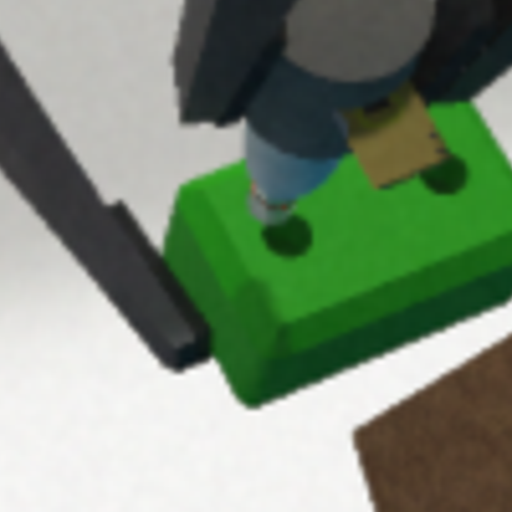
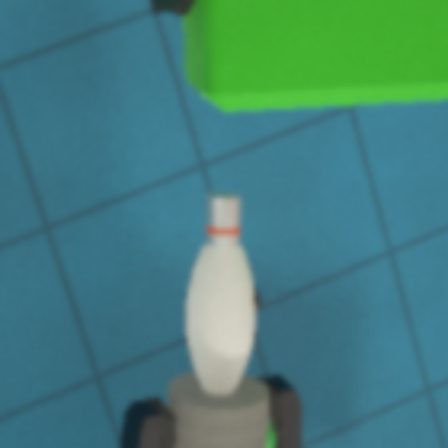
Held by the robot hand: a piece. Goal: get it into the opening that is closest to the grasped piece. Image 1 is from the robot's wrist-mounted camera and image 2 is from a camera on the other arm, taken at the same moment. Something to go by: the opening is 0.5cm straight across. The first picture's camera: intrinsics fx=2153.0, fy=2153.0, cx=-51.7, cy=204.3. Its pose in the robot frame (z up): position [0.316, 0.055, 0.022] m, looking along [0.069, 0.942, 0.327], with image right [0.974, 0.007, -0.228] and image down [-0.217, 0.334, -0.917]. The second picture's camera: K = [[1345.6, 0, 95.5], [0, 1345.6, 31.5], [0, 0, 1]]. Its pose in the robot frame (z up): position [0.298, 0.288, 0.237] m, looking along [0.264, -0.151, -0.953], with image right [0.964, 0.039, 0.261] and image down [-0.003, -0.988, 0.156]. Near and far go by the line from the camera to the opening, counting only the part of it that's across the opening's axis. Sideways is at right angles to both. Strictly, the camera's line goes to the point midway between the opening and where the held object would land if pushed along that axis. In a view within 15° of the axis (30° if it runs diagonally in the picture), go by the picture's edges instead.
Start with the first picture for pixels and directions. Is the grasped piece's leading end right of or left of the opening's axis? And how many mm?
left, 2.6 mm

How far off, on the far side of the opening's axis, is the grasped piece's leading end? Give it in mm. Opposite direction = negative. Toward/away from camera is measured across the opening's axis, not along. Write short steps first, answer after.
The first picture: tip at (270, 202), opening at (287, 235)
The second picture: tip at (224, 195), opening at (255, 102)
Let g be the gap along the axis, d the offset away from the first picture's camera, and s the offset to the right in the first picture
s ≈ -2.6 mm
In the first picture it looks 2.2 mm out along the axis: 0.46 g + 0.89 d + 0.01 s = 2.2
In the second picture it looks 11.8 mm out along the axis: 0.99 g + 0.07 d - 0.1 s = 11.8
Solving: g = 11.9 mm, d = -3.7 mm
So: -3.7

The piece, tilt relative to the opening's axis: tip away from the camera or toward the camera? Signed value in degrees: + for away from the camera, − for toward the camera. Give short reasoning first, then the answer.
Tip at (270, 202)
30 mm back along its center line: (322, 64)
If it were straight, that would be at (330, 37)
The difference has a component of 26.8 px toward the camera
At about 10.72 px/mm, that's 26.8 / 10.72 = 2.5 mm
Its back end leans asin(2.5 / 30) = 5° that way, so its tip points away from the camera
So: 5

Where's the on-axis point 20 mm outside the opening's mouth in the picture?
(324, 139)

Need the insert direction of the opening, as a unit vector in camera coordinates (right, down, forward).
[-0.03, 0.44, 0.90]

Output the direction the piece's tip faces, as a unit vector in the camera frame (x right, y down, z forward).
[0.00, 0.37, 0.93]

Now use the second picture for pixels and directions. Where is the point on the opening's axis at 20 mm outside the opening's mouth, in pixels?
(261, 257)

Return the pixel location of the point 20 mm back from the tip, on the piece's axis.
(219, 345)

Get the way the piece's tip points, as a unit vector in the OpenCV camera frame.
[0.02, -0.99, -0.12]

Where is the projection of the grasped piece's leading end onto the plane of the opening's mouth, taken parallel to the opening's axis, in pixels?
(220, 103)

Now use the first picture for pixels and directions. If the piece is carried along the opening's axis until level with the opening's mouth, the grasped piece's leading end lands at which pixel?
(251, 256)
